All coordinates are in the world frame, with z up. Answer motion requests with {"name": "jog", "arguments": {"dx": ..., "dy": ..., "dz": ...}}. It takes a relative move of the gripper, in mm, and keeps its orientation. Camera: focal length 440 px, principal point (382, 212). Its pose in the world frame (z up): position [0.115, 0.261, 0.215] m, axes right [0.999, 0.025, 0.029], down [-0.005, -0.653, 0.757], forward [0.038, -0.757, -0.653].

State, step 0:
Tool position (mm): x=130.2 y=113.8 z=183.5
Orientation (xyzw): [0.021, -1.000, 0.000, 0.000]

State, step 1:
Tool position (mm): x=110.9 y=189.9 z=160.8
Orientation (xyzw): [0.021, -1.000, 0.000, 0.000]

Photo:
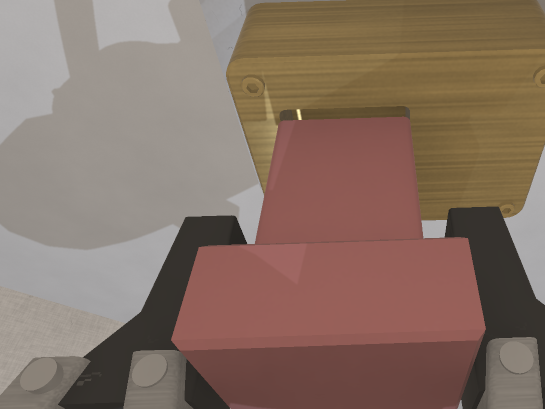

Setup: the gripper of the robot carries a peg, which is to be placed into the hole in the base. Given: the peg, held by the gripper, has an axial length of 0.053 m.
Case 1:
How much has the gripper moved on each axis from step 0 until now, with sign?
x=-19.3 y=76.1 z=-22.7
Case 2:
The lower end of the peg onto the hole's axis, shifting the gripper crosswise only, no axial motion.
{"name": "jog", "arguments": {"dx": 0.0, "dy": 0.0, "dz": 0.0}}
